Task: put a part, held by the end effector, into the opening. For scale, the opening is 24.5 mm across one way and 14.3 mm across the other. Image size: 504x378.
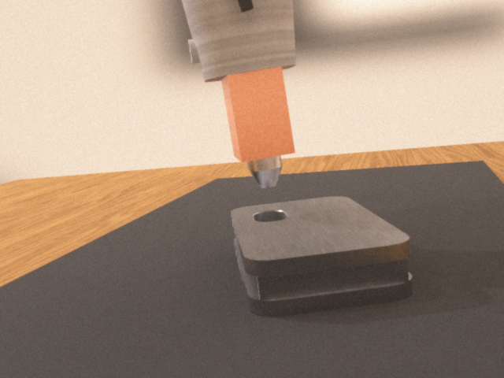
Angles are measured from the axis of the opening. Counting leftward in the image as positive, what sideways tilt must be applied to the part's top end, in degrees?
-4°

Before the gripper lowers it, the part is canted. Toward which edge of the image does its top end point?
Left
